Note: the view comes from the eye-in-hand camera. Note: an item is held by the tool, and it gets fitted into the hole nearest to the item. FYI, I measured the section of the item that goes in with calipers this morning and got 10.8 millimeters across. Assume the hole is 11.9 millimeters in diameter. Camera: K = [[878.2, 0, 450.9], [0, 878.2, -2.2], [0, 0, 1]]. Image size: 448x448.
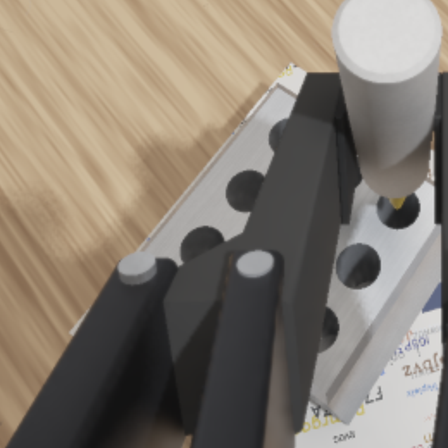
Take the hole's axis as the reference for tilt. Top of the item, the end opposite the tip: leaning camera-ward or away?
Camera-ward
